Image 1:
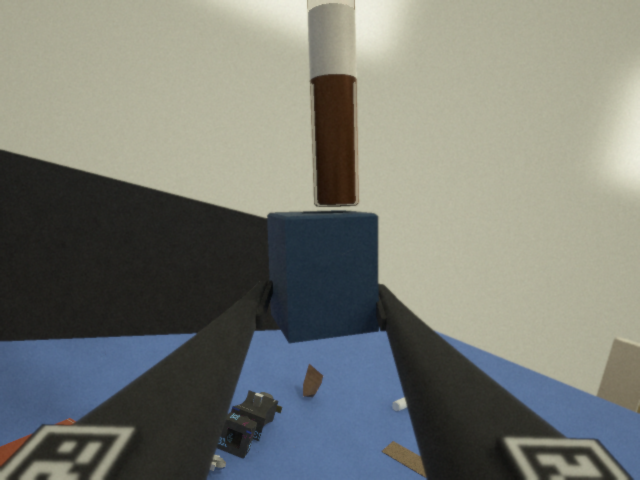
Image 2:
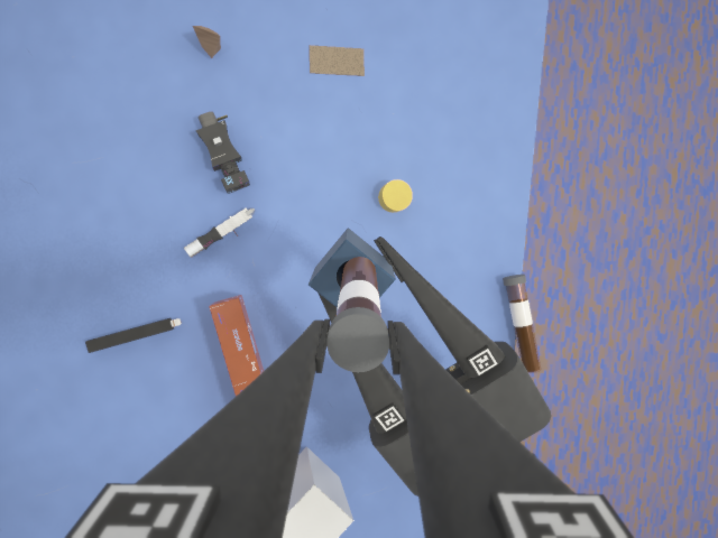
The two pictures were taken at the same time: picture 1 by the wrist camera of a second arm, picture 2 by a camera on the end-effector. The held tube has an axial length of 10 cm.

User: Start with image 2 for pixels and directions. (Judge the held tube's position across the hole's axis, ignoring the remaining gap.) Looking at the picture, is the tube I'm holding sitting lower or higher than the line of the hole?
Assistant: higher
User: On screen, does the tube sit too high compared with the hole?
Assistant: Yes
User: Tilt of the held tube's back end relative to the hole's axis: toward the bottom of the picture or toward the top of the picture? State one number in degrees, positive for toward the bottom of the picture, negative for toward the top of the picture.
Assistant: +1
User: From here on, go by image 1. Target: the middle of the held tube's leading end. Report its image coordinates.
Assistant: (336, 206)
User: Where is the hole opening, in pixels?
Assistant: (325, 212)
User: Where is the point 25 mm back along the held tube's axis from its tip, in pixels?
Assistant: (334, 143)
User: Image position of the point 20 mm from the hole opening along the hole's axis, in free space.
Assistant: (324, 162)
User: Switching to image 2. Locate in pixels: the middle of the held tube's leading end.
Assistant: (359, 272)
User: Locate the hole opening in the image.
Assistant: (353, 276)
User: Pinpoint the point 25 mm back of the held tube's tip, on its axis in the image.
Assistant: (359, 284)
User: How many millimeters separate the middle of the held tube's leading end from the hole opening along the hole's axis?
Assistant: 2 mm
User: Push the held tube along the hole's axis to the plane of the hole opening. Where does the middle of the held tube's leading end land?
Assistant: (359, 271)
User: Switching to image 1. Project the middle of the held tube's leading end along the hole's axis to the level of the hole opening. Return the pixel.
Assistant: (336, 211)
